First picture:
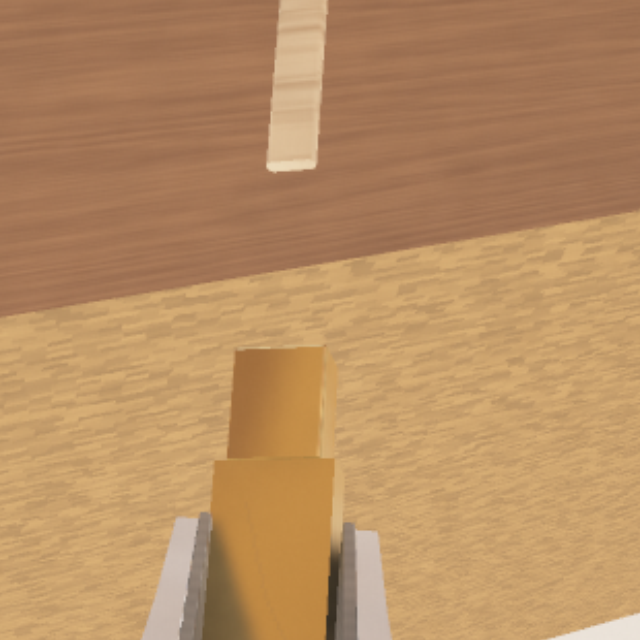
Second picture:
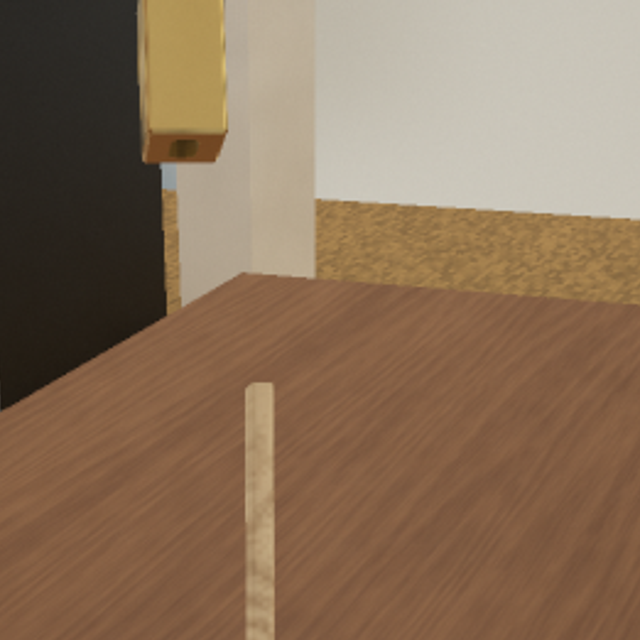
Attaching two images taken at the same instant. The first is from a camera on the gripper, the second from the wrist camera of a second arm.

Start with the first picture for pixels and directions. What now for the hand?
Move the grasped attachment 1 mm left and 6 mm to the near side. Then slide it straight on.
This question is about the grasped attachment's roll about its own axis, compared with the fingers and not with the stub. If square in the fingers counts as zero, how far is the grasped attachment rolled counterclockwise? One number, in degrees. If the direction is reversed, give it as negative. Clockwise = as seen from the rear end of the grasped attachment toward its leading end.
14.5
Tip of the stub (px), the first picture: (291, 165)
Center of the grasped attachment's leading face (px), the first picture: (287, 357)
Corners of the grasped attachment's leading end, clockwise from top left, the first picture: (233, 347), (326, 343), (338, 367), (249, 371)
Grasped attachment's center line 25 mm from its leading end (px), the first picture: (272, 591)
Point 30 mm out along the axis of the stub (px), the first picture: (271, 434)
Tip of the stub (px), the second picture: (259, 386)
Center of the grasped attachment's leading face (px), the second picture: (183, 148)
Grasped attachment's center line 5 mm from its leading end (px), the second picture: (181, 85)
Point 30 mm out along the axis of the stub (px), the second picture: (257, 9)
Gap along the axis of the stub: 19 mm
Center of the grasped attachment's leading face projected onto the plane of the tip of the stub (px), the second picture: (185, 387)
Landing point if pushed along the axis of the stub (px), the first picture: (298, 196)
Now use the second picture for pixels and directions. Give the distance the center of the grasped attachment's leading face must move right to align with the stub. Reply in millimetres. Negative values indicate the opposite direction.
6
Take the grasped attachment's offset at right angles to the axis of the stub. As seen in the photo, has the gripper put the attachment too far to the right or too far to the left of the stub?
It has put it too far to the left.
